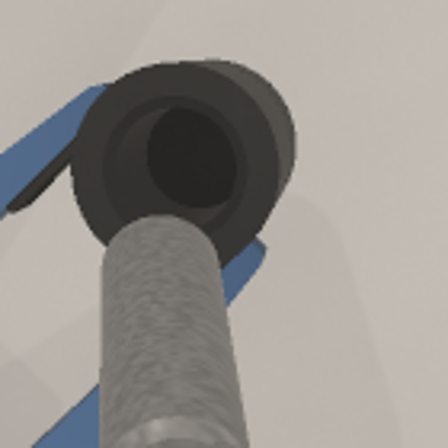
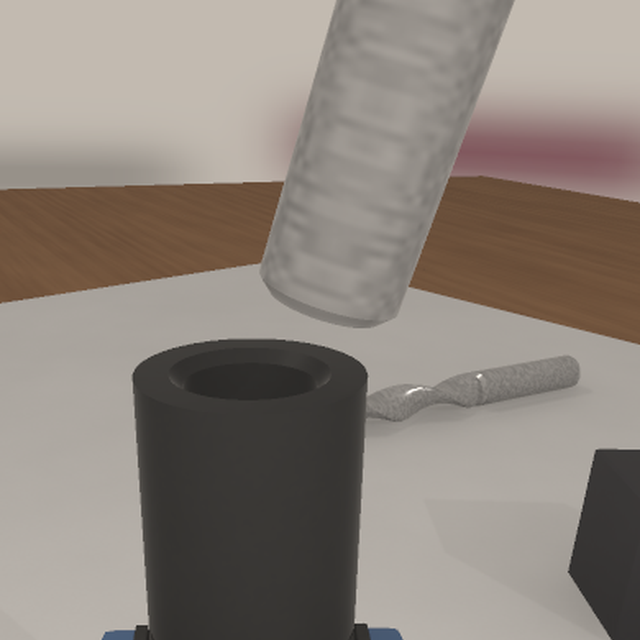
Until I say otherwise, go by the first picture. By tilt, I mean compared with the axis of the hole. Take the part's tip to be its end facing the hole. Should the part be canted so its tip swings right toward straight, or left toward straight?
Right
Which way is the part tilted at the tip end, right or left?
Left
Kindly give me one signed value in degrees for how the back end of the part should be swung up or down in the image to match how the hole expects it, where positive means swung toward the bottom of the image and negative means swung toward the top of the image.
-13.6°
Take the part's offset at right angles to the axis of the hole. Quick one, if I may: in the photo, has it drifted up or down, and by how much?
Down, 8.7 mm
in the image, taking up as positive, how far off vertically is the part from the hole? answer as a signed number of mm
-8.7 mm
